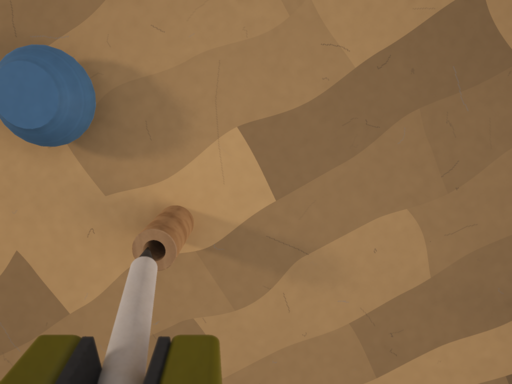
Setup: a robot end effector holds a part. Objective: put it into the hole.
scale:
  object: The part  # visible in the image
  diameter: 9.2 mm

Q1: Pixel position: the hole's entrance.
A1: [154, 250]
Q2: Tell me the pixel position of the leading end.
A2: [147, 248]
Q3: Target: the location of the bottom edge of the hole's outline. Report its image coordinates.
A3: [155, 261]
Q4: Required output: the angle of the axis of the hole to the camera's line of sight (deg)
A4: 27
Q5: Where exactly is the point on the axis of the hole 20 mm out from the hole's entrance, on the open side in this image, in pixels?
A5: [139, 269]
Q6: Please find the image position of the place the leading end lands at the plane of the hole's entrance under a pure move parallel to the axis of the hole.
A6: [158, 235]
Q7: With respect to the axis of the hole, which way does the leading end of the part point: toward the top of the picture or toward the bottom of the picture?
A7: Up
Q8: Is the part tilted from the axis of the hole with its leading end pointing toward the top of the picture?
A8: Yes
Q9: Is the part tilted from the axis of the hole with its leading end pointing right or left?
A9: Left
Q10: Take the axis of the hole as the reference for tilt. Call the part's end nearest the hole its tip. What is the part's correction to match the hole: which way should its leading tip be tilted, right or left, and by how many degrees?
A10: Right, 13 degrees
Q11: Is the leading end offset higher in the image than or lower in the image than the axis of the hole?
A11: Higher
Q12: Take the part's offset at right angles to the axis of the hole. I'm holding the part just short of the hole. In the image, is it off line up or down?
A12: up
